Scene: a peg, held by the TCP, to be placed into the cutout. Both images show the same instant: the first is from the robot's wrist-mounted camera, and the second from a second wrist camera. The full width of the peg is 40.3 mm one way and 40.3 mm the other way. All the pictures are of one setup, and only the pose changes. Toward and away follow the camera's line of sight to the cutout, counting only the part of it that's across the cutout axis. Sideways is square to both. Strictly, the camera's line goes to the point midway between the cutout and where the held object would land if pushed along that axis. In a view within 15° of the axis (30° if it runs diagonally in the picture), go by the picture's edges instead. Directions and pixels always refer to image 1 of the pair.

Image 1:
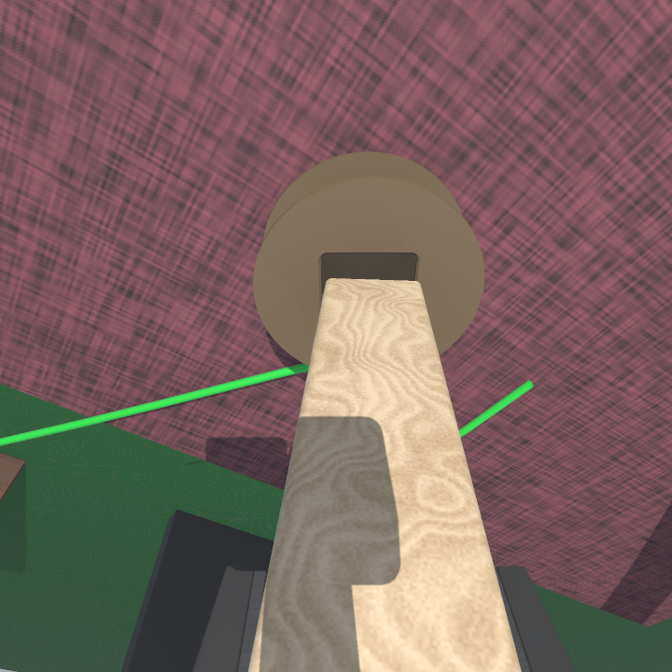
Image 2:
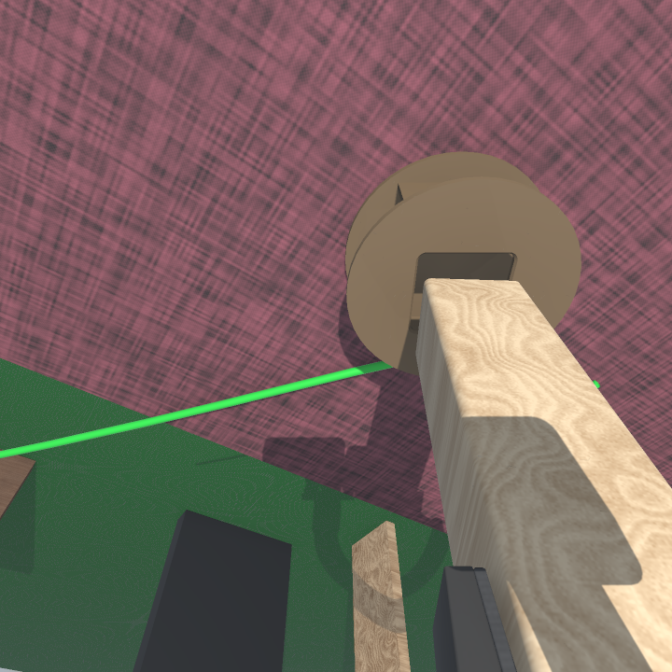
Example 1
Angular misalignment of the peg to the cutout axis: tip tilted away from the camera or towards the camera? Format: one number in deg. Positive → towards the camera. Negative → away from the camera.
-8.2
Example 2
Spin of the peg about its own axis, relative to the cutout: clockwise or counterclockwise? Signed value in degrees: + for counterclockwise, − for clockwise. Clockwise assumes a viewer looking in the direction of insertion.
-0.4

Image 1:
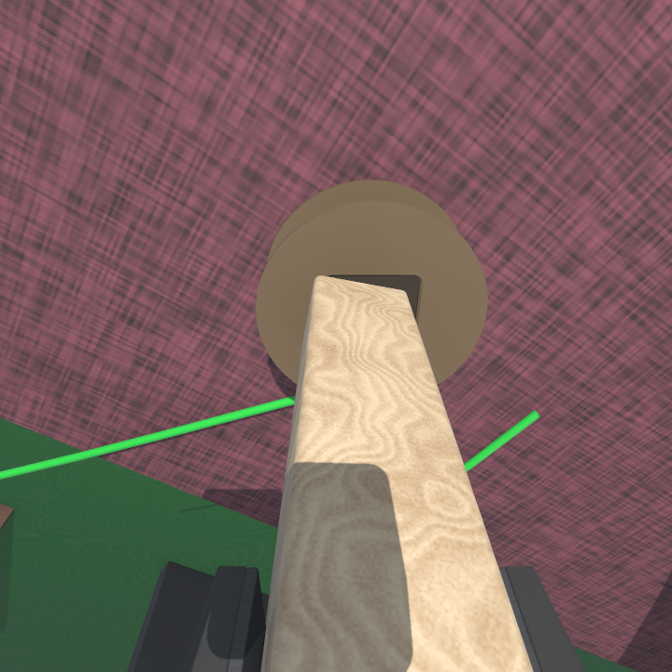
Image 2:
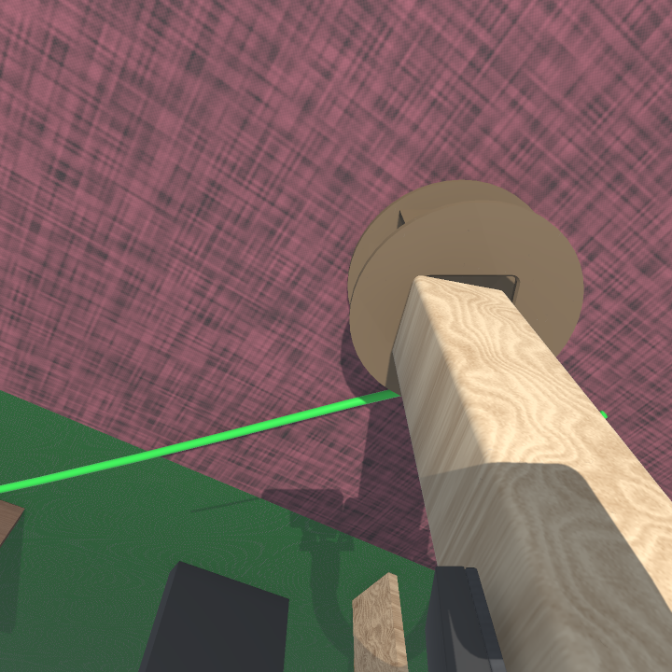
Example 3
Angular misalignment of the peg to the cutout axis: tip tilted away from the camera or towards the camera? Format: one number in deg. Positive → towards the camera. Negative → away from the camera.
-2.9
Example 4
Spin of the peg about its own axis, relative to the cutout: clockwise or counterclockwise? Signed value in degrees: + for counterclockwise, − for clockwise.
-11.1

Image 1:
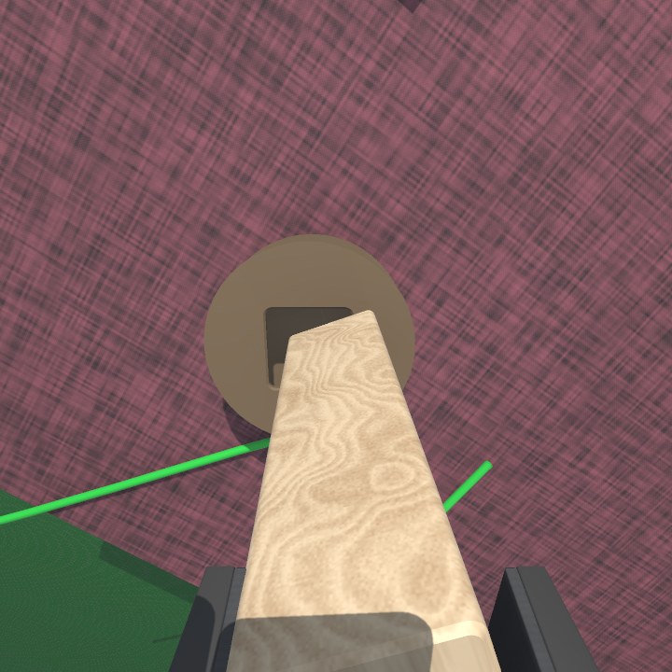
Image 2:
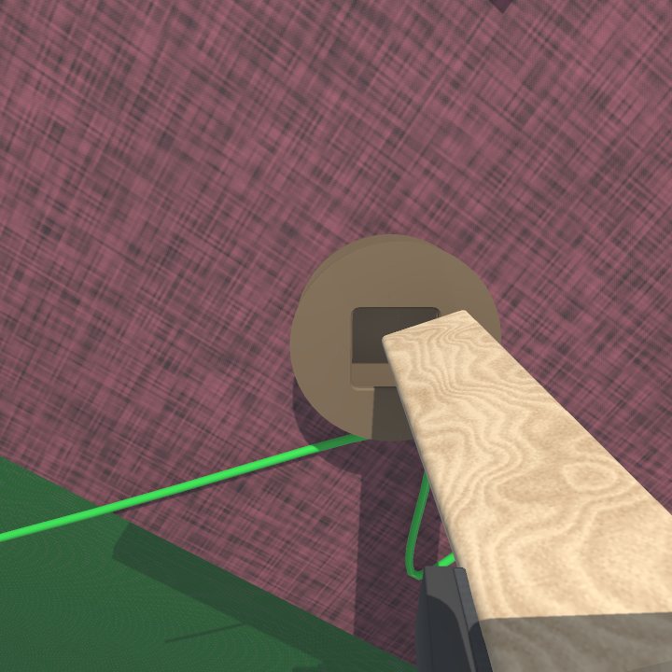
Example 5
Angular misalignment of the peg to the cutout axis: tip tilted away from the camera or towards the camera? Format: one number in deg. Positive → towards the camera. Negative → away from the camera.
2.5
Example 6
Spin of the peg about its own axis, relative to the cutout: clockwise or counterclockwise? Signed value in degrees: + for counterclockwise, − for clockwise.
19.0

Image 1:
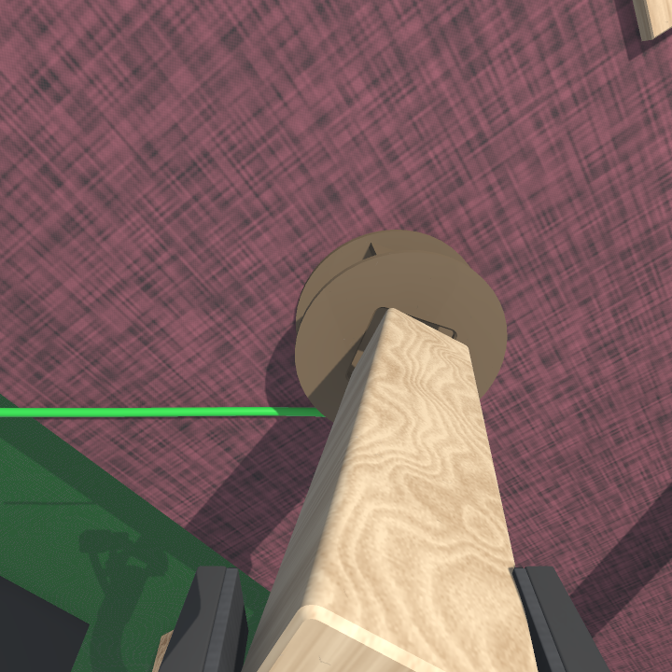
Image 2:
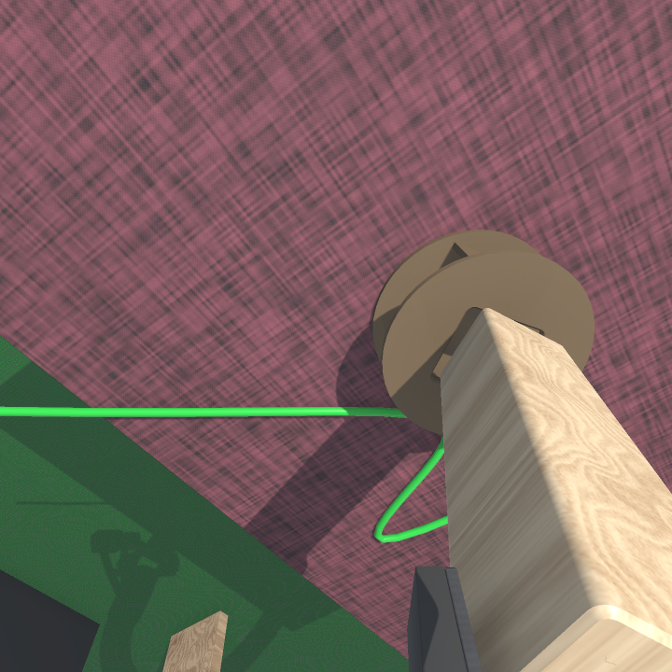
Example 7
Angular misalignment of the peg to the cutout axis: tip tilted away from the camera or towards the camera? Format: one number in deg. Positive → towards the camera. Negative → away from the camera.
-12.6
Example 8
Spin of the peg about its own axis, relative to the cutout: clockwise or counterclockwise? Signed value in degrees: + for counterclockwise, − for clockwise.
-3.9

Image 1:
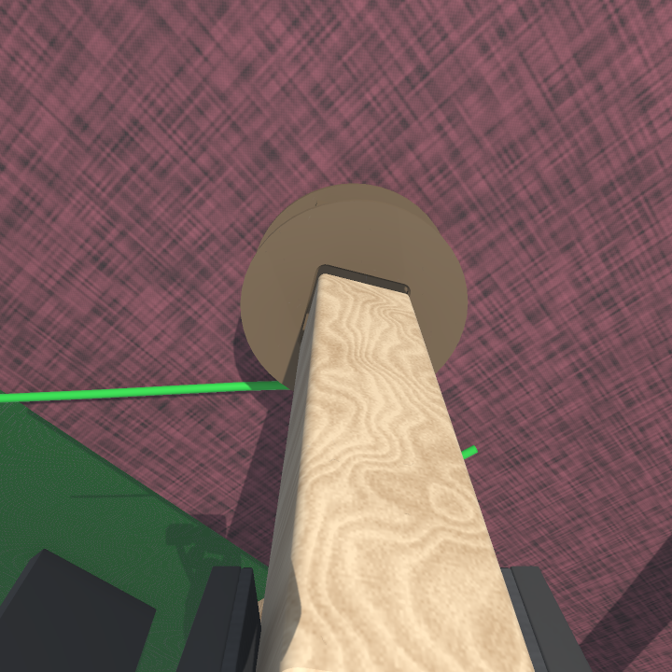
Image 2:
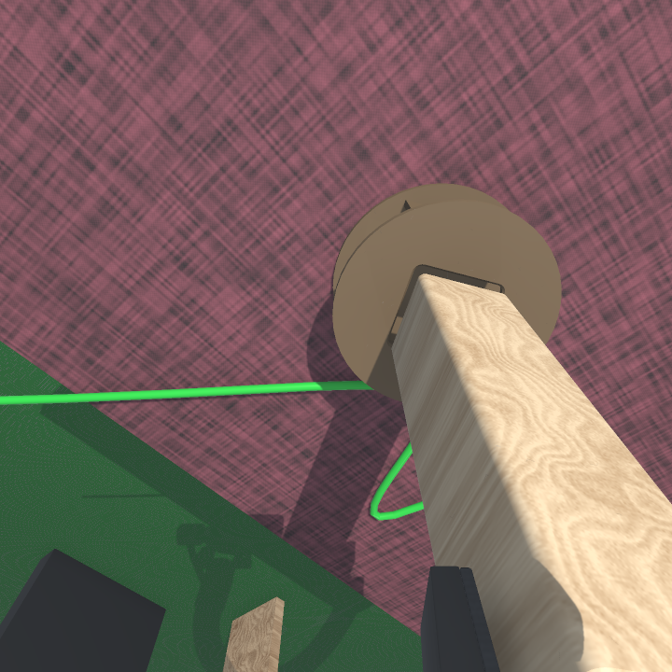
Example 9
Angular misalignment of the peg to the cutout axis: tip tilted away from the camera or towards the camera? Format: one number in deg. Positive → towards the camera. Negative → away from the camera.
-0.1
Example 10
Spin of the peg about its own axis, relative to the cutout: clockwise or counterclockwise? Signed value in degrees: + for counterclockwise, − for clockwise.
0.0

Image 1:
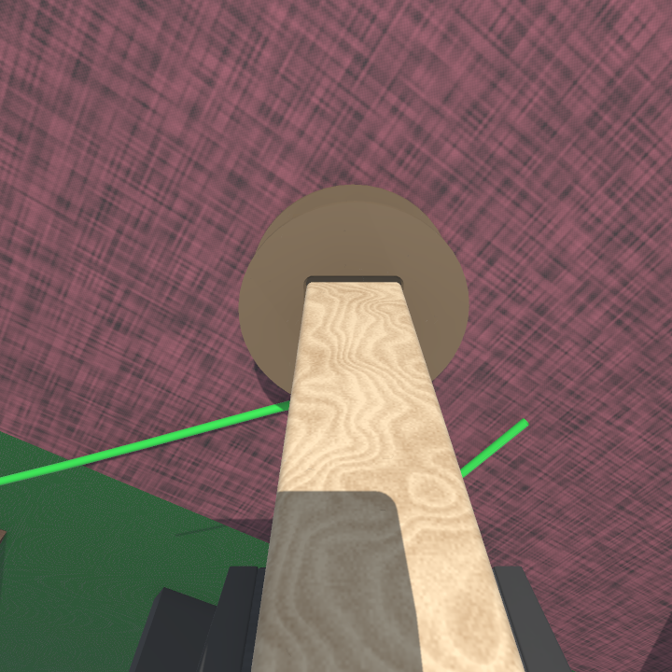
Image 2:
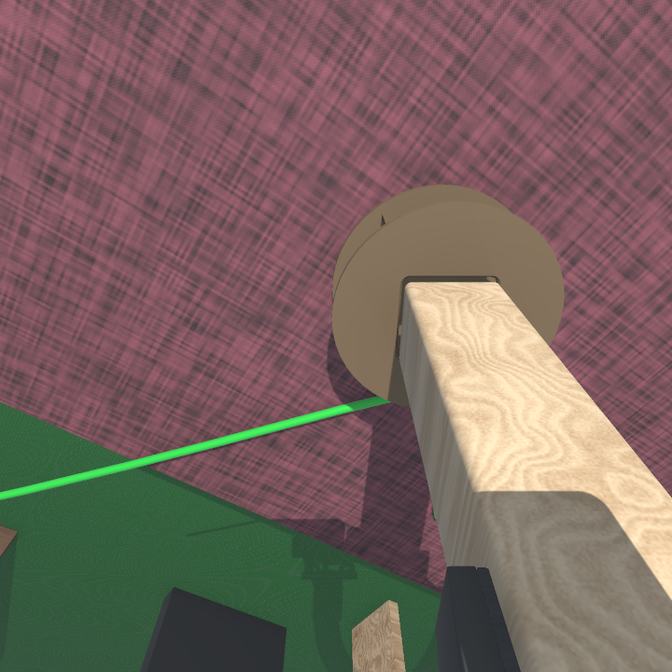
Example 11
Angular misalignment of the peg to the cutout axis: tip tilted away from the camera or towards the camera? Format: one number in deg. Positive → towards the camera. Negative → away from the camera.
0.0
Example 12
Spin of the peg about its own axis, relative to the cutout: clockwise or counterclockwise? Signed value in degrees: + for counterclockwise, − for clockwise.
0.0
